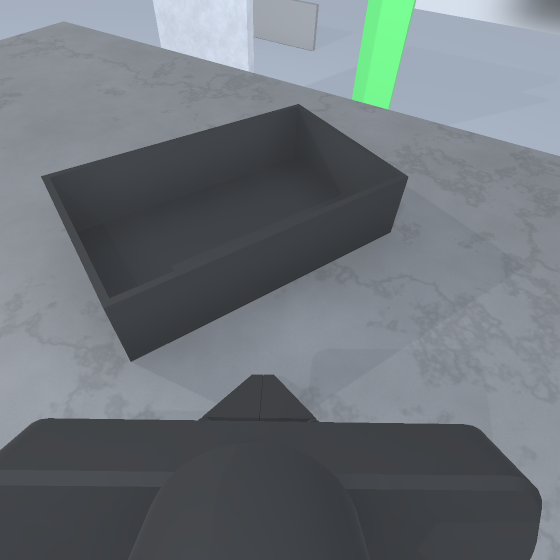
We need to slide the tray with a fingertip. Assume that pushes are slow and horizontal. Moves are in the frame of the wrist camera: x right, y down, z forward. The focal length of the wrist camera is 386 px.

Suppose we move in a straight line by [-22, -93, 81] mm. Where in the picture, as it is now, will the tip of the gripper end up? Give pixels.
[235, 210]

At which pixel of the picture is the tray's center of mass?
[232, 216]

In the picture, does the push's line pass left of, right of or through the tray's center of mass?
Through it

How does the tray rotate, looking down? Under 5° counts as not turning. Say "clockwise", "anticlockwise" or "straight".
straight

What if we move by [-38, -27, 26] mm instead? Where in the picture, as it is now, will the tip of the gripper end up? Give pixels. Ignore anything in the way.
[194, 317]
